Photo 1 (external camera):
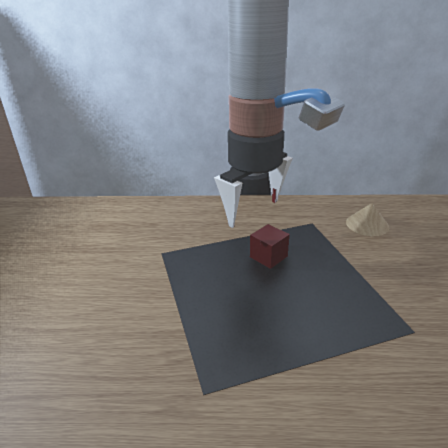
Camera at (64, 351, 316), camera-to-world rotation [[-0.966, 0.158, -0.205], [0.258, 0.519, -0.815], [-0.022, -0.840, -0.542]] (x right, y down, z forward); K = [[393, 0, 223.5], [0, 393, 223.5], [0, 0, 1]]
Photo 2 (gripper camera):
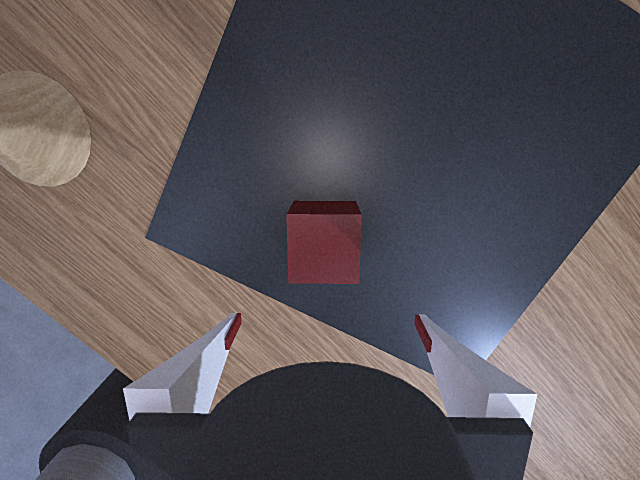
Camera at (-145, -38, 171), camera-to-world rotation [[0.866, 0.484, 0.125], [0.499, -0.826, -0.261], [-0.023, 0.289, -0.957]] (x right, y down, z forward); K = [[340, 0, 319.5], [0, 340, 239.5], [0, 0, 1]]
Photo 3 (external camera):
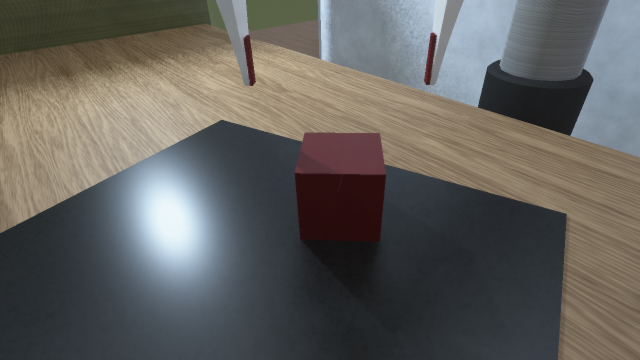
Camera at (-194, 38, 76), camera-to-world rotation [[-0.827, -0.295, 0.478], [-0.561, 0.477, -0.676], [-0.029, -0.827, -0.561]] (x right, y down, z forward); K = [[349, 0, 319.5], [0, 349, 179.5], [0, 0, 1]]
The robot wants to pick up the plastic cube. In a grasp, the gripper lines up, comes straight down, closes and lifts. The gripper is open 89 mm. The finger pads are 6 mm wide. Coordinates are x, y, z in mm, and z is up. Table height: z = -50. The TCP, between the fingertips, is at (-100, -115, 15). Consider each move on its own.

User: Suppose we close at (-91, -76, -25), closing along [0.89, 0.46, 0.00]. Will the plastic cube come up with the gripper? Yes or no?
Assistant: No

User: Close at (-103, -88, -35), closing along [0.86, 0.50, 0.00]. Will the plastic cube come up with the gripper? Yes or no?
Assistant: Yes

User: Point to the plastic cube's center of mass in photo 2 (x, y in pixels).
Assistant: (324, 239)

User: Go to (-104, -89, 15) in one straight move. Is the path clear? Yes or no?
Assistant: Yes

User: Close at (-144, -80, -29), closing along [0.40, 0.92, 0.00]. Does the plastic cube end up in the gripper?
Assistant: No

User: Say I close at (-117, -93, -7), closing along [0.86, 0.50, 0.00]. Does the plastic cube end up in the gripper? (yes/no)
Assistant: no

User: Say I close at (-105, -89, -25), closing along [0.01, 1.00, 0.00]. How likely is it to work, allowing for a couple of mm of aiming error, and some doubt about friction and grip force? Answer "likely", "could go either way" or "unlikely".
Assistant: likely

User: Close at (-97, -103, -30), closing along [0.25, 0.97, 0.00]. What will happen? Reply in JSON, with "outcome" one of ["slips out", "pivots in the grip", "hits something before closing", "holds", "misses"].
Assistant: {"outcome": "slips out"}

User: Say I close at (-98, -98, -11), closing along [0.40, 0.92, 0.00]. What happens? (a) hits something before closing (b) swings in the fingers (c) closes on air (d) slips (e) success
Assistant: d

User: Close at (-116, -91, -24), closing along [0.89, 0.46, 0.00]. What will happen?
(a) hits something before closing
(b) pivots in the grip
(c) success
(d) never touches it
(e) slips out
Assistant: c

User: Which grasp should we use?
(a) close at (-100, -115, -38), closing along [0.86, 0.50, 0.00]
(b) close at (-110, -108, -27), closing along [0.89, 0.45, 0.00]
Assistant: (b)

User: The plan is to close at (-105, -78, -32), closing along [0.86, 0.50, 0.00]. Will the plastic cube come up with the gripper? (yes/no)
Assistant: yes

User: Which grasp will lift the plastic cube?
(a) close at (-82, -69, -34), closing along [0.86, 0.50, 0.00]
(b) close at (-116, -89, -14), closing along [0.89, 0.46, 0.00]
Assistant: (b)
